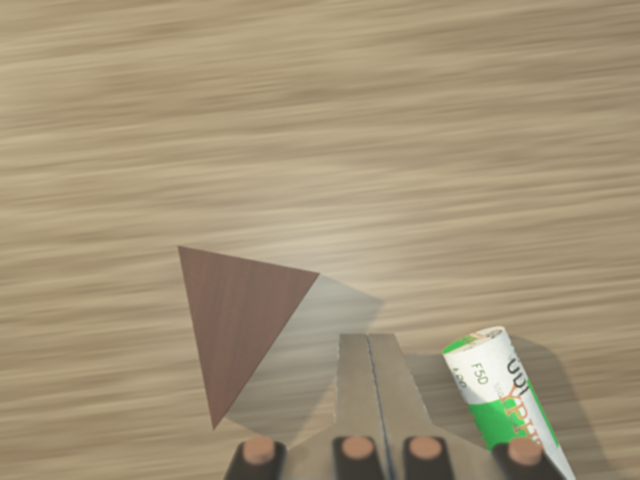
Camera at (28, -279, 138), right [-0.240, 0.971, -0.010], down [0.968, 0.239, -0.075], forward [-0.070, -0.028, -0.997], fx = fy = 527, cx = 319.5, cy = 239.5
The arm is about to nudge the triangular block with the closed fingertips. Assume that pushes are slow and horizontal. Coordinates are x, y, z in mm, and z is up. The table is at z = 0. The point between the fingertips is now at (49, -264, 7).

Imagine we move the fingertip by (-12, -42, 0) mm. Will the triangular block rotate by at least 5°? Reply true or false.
true
